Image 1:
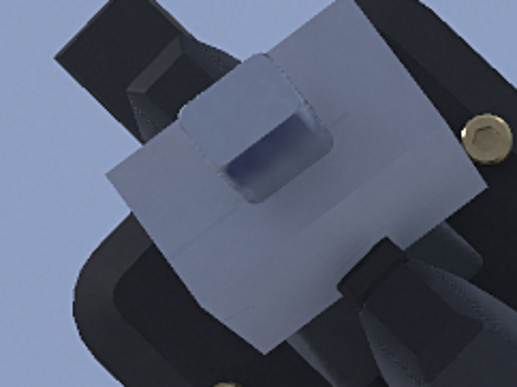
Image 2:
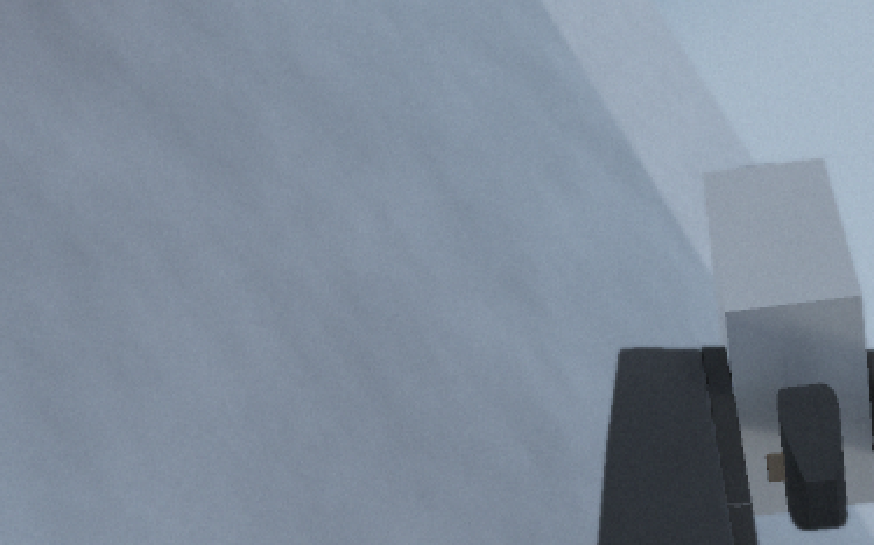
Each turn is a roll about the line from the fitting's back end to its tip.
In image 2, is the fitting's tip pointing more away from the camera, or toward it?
away

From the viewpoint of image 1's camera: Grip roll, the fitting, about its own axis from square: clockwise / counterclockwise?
clockwise

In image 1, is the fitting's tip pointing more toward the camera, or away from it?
toward

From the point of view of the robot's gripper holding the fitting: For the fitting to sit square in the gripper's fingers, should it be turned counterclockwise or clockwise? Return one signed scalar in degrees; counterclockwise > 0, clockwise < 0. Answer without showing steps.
-9
